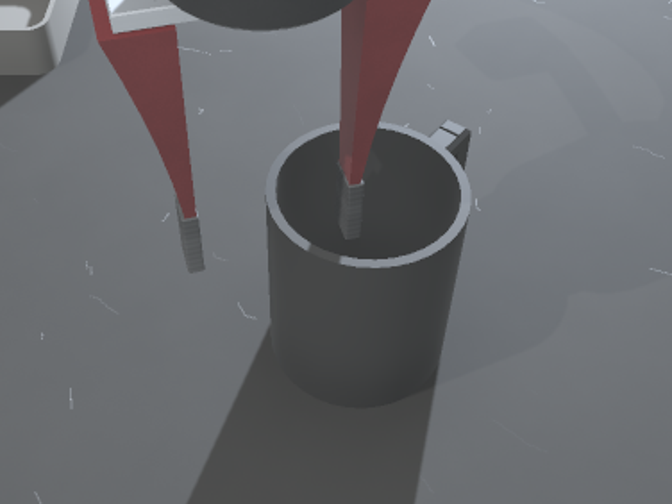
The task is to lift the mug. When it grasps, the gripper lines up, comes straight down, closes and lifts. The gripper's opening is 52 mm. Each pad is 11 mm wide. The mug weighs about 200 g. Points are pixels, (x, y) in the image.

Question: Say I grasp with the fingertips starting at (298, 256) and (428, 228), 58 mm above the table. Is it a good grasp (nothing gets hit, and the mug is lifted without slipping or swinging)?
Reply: No
